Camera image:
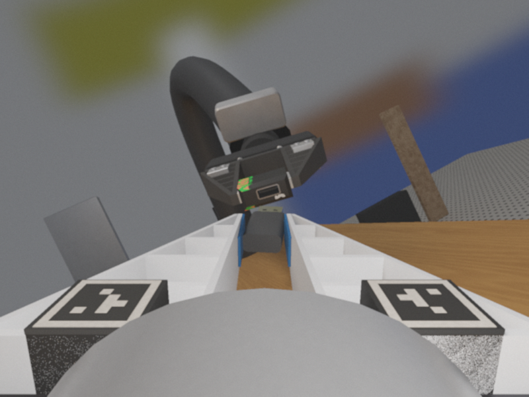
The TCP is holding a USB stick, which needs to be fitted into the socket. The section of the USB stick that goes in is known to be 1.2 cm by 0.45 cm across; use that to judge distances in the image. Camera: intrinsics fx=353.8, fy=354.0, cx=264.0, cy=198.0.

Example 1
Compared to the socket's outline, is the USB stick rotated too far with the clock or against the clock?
with

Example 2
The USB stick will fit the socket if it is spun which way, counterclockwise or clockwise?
counterclockwise

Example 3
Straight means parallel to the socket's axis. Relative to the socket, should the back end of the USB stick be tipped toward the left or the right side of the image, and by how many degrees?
Toward the right side, 8 degrees

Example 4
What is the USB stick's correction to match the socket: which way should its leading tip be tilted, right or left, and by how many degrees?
Left, 8 degrees

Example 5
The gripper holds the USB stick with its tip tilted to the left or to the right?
The tip is tilted to the right.

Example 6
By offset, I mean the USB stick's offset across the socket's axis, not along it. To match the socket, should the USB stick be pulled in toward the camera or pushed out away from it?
Pulled in
